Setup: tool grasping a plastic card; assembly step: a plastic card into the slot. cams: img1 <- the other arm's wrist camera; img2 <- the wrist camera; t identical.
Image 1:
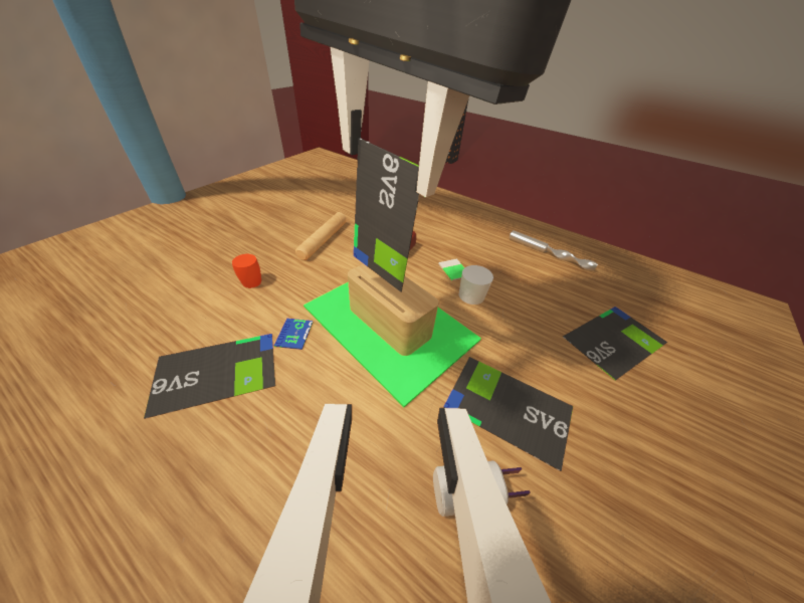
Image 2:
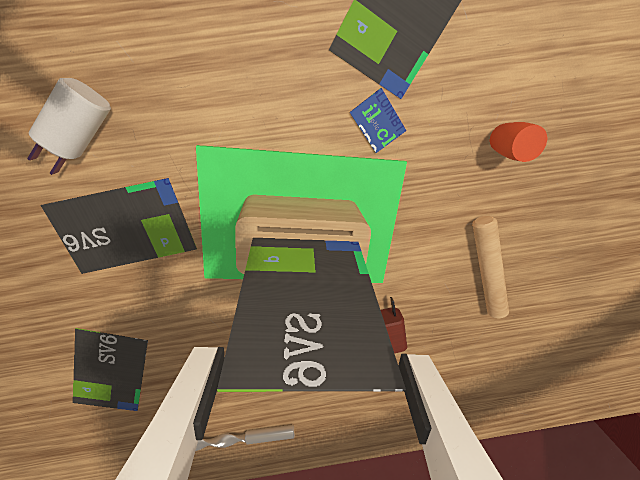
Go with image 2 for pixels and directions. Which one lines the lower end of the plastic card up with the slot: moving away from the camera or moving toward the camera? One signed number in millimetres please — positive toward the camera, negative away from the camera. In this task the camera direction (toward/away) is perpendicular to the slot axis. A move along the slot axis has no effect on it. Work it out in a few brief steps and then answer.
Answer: Image 2: leading end at [306, 240], slot at [305, 231]
Image 1: leading end at [376, 273], slot at [380, 292]
Let g be the gap along the axis, d the offset away from image 2's camera, and s the offset to the right in image 2
s ≈ -0.3 mm
In image 2 it looks 4.3 mm out along the axis: 0.4 g + 0.91 d = 4.3
In image 1 it looks 14.6 mm out along the axis: 0.74 g + 0.54 d + 0.41 s = 14.6
Solving: g = 24.2 mm, d = -5.9 mm
Final answer: -5.9
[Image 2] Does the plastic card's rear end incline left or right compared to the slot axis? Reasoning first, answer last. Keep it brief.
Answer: Leading end at [306, 240]
50 mm back along its center line: [309, 305]
If it were straight, that would be at [313, 296]
The difference has a component of 5.3 px left
At about 2.65 px/mm, that's 5.3 / 2.65 = 2.0 mm
Its rear end leans asin(2.0 / 50) = 2° that way, so its leading end points right
Final answer: left
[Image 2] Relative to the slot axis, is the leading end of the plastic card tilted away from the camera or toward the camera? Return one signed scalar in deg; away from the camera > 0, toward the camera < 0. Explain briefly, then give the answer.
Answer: If it were straight, the plastic card would be seen about 25° from end-on
It's seen about 30° from end-on
Its rear end leans 30 - 25 = 5° away from the camera, so its leading end points toward the camera
Final answer: -5
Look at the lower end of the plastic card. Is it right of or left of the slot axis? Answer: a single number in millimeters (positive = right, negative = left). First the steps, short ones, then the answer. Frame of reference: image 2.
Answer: Leading end at [306, 240], slot at [305, 231]
Gap along the axis ≈ 24.4 mm
Pushed straight in, it lands at [304, 222]
Its miss has a component of 0.5 px left
Scale that way ≈ 1.72 px/mm
Offset = 0.5 / 1.72 = 0.3 mm
Final answer: -0.3
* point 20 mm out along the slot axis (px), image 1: [380, 273]
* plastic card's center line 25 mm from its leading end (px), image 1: [379, 244]
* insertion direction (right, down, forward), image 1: [-0.06, 0.72, 0.69]
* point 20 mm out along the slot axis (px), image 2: [307, 246]
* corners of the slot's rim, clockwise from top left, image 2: [257, 227], [353, 231], [352, 236], [257, 231]
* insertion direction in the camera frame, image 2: [-0.09, -0.42, 0.90]
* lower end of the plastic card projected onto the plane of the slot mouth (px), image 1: [376, 296]
